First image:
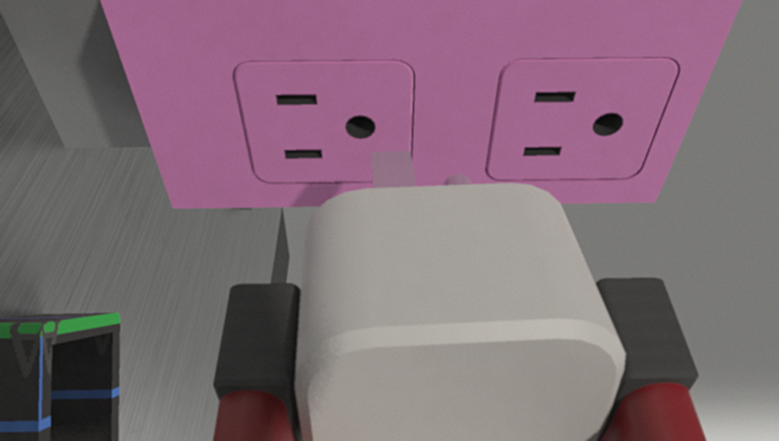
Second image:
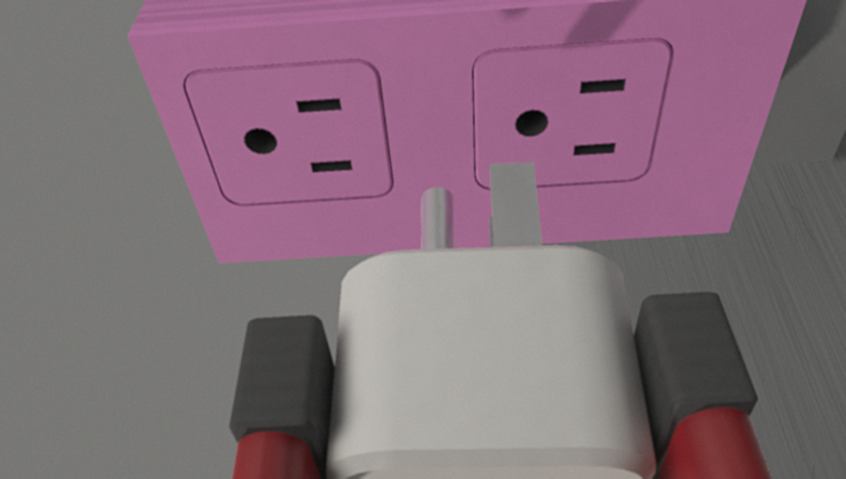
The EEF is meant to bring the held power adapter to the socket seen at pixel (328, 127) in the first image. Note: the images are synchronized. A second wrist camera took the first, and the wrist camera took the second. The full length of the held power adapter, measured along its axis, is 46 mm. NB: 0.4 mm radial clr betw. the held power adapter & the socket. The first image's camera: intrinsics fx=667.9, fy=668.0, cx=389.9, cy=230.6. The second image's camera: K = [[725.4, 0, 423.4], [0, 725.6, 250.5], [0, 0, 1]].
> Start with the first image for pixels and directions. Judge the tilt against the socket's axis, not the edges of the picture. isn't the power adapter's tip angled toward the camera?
no

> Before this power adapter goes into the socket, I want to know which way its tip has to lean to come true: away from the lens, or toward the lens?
Toward the lens

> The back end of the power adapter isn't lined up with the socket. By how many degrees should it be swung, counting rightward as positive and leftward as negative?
-2°

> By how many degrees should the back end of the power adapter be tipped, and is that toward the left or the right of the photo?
2°, toward the left.

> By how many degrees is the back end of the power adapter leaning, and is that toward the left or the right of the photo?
2°, toward the right.

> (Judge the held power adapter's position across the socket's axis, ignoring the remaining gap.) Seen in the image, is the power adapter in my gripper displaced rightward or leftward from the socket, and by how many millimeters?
Rightward, 16 mm

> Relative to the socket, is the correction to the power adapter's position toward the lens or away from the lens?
Away from the lens
